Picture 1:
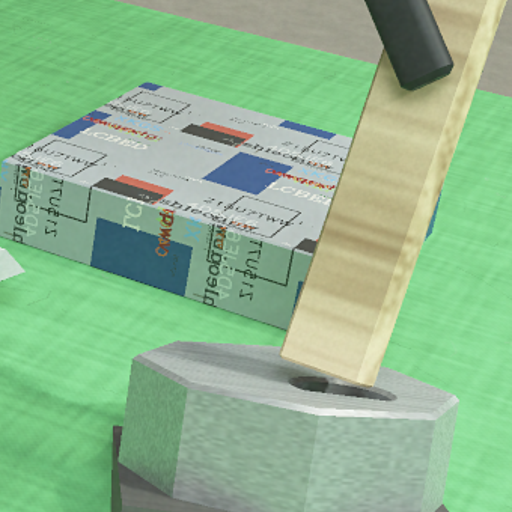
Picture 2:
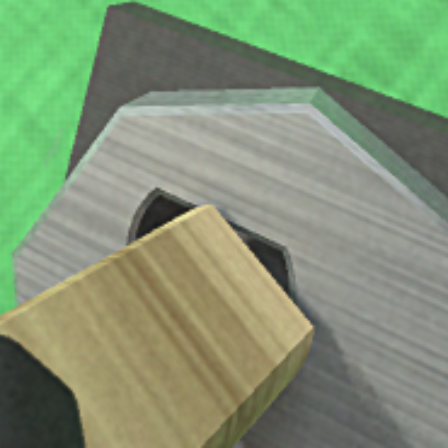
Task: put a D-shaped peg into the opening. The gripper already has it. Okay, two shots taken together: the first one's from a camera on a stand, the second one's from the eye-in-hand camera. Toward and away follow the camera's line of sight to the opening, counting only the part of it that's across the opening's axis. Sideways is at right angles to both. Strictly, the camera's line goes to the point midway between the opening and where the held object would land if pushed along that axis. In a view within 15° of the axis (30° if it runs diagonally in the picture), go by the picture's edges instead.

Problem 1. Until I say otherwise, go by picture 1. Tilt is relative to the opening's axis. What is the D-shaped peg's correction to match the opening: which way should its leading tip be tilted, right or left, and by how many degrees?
Right, 9.9 degrees
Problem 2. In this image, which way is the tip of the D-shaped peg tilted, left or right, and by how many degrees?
Left, 9.9 degrees
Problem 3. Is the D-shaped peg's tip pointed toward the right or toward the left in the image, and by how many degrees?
Toward the left, 9.9°
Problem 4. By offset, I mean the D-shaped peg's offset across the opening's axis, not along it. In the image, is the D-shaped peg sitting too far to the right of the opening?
No
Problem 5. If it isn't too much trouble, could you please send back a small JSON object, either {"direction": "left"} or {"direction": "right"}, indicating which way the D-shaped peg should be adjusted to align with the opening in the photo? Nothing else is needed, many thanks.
{"direction": "right"}
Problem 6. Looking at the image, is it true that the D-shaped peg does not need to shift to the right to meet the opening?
No
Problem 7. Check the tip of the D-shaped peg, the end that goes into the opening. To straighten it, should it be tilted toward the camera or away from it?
Away from it
